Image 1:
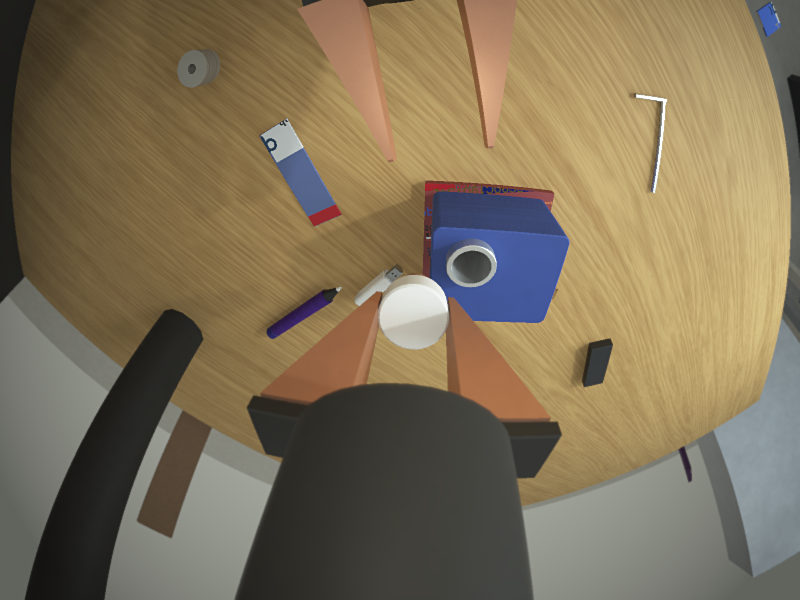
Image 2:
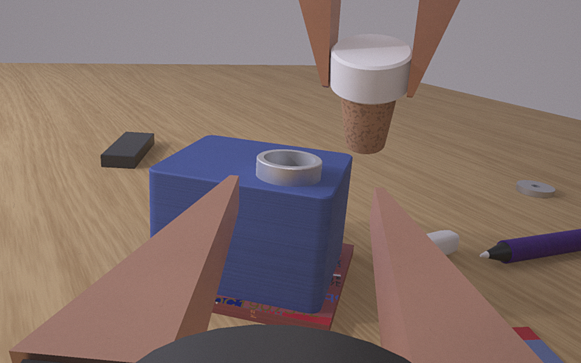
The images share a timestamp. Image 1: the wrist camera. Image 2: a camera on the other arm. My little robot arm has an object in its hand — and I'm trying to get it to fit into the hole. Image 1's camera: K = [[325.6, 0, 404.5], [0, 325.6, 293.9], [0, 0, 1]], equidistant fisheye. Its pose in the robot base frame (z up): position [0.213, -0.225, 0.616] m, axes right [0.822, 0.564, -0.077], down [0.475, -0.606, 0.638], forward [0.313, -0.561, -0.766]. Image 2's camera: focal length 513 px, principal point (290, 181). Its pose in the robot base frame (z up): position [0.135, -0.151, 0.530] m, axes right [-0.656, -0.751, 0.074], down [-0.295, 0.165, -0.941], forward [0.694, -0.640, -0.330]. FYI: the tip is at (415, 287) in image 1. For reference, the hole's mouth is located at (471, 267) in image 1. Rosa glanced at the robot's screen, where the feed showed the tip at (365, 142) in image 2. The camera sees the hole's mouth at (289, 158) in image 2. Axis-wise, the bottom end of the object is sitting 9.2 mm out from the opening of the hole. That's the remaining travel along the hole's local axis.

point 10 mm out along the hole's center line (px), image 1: (473, 278)
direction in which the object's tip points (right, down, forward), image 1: [0.06, -0.33, 0.94]
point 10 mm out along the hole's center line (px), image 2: (291, 136)
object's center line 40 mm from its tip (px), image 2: (371, 57)
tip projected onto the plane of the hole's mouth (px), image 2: (362, 162)
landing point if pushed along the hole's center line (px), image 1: (416, 277)

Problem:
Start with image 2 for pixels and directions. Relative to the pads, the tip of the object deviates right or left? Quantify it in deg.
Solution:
0°

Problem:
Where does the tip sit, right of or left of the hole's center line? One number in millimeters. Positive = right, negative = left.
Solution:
+32.0

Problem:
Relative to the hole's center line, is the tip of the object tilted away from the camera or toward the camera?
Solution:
away

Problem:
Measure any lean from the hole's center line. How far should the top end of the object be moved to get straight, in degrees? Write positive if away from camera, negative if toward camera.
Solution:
+20°

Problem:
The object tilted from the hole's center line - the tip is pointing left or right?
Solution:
right

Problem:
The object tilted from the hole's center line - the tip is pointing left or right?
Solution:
right

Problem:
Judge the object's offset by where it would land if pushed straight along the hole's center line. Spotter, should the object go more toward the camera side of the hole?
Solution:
Yes

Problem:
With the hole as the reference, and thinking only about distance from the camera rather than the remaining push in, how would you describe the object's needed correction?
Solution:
Closer to the camera
